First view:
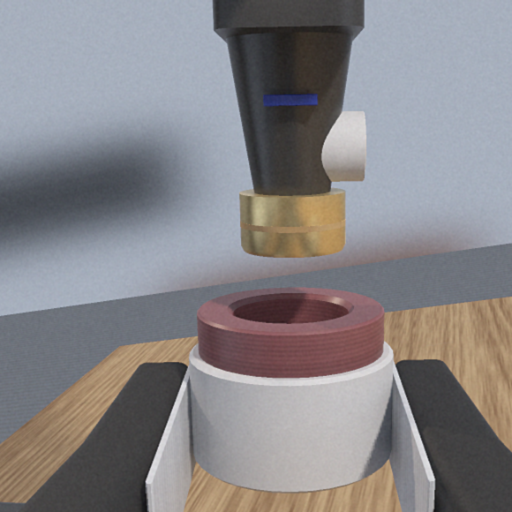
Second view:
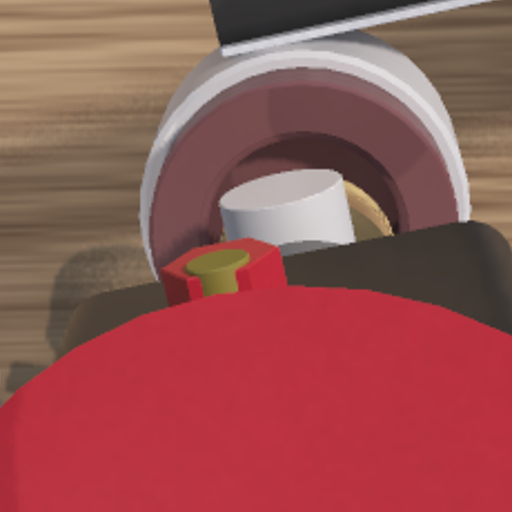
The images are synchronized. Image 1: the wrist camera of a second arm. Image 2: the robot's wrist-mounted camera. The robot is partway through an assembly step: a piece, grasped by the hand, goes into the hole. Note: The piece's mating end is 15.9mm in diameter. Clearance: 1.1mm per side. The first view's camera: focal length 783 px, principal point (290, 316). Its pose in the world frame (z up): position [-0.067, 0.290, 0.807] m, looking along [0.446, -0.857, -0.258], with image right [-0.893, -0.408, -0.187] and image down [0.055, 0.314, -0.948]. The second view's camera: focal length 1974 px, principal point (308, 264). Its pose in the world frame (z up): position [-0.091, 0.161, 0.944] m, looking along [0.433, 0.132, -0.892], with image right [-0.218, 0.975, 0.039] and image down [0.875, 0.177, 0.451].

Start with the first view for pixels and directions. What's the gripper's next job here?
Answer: It's lined up and straight, so push it straight in.
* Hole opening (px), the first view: (290, 307)
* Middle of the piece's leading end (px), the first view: (293, 248)
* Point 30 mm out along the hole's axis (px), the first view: (287, 108)
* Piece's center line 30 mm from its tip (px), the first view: (289, 41)
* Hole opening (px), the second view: (304, 234)
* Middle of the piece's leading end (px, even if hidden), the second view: (307, 256)
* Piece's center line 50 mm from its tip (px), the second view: (305, 483)
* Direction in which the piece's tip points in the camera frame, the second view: [0.00, -0.30, 0.95]
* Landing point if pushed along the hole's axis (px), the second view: (308, 227)
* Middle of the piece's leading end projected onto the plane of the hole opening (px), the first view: (294, 307)
